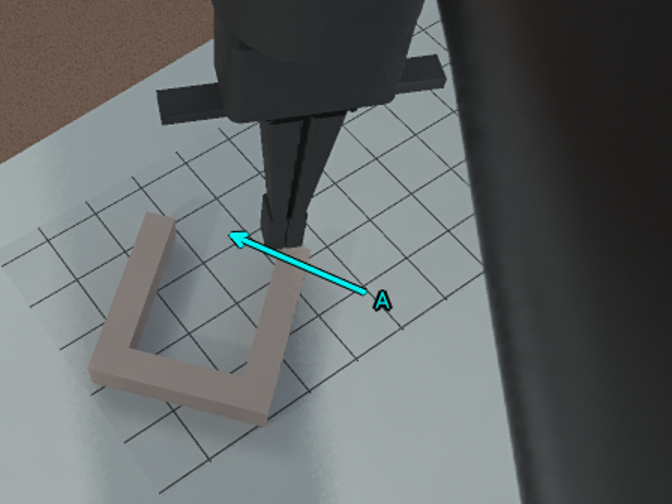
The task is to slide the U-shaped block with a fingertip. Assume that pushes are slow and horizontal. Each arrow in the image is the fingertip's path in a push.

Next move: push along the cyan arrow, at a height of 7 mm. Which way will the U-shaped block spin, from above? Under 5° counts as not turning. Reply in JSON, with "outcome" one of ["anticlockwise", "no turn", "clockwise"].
{"outcome": "anticlockwise"}
